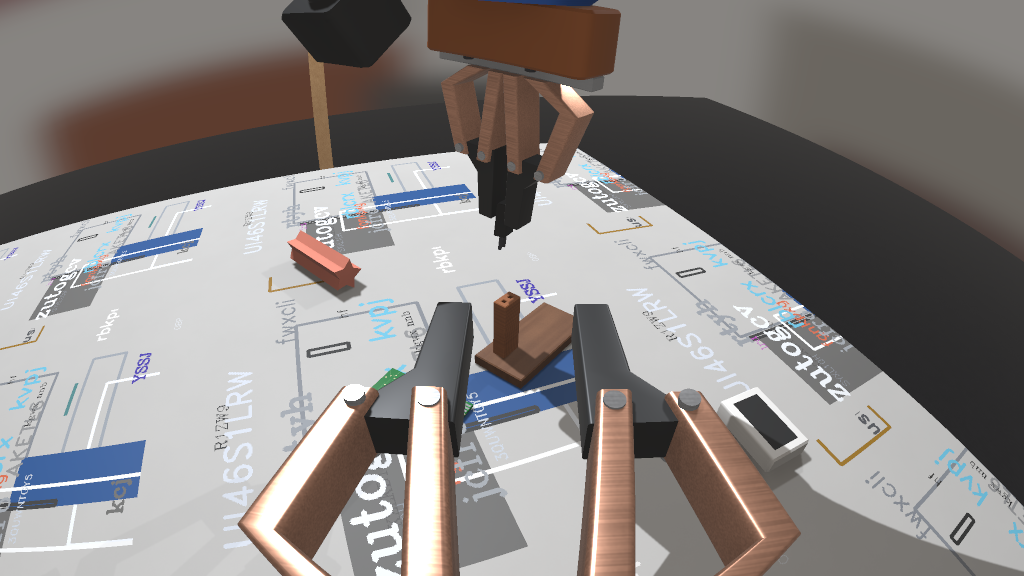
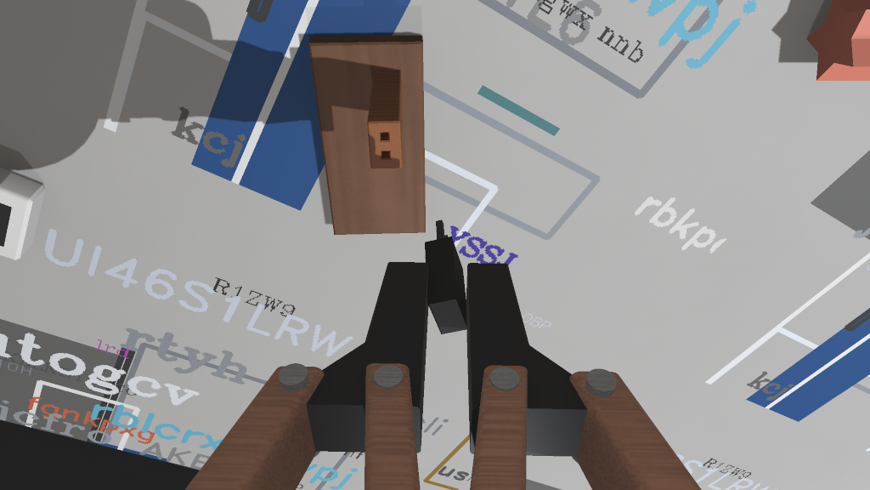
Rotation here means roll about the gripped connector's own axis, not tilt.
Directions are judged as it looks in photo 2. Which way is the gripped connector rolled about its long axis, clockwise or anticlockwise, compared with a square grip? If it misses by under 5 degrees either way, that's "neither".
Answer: anticlockwise
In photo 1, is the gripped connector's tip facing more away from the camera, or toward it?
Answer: away
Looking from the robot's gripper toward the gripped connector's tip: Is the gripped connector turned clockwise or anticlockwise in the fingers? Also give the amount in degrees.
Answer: 14.2 degrees anticlockwise
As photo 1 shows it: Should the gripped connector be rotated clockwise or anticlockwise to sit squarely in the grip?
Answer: clockwise
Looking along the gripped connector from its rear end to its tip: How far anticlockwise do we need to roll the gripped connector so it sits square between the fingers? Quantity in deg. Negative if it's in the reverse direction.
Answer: -14.2
